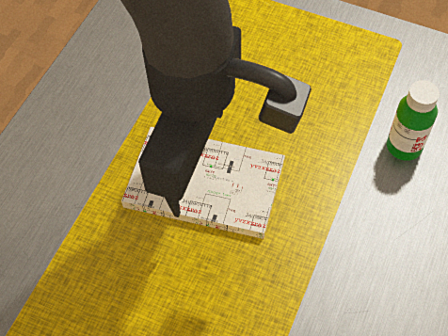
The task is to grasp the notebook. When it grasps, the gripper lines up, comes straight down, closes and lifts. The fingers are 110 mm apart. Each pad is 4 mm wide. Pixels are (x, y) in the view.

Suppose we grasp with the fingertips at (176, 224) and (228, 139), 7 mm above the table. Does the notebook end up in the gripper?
Yes
